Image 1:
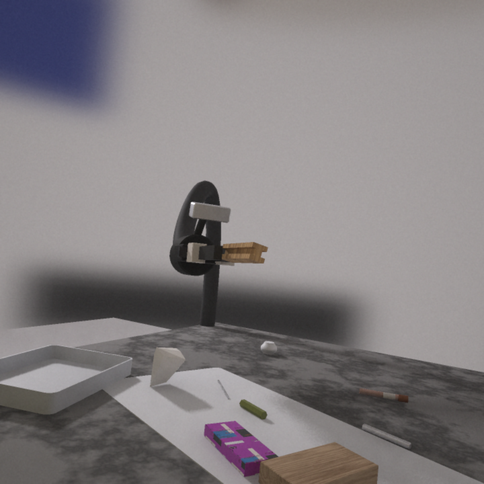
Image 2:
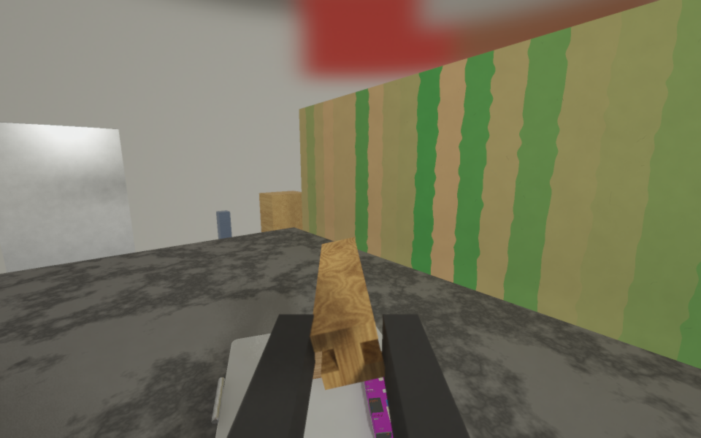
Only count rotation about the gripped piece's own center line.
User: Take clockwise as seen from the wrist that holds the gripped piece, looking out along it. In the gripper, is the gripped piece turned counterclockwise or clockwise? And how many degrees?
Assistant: 12 deg counterclockwise
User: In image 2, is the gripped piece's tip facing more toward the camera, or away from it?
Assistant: Away
